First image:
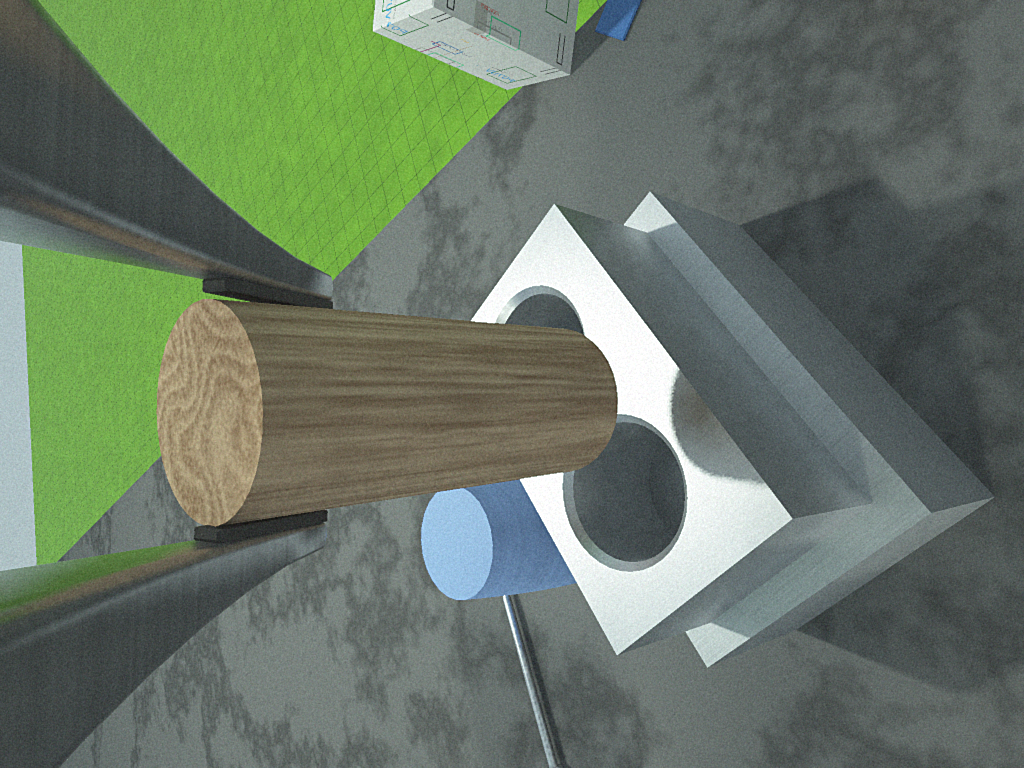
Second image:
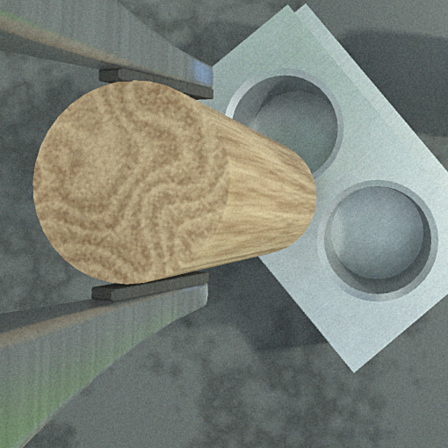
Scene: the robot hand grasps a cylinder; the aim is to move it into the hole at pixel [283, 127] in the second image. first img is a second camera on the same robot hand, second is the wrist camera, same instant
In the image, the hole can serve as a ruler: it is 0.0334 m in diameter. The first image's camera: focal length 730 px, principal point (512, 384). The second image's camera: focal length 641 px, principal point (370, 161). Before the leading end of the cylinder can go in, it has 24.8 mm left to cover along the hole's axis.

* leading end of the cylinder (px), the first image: (558, 400)
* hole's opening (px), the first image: (620, 491)
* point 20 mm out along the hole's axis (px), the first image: (563, 497)
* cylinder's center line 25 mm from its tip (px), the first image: (476, 403)
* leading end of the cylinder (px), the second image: (260, 197)
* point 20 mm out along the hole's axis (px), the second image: (273, 120)
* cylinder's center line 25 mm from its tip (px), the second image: (232, 193)
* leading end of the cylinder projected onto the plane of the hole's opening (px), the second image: (274, 196)
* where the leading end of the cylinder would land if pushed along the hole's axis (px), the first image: (628, 402)
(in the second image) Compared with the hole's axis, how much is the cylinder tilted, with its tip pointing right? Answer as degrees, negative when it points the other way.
4
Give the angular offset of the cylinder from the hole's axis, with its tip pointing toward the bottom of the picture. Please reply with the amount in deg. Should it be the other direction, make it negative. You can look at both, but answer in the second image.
3
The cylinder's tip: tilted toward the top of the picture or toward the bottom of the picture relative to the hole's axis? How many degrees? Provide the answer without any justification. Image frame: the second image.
down, 3 degrees
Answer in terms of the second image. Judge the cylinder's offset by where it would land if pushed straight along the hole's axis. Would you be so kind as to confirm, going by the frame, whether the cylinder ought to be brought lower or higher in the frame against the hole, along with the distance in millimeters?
Higher, 21.2 mm
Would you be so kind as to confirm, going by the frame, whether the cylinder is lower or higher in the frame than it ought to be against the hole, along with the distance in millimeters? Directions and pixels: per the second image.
Lower, 21.2 mm
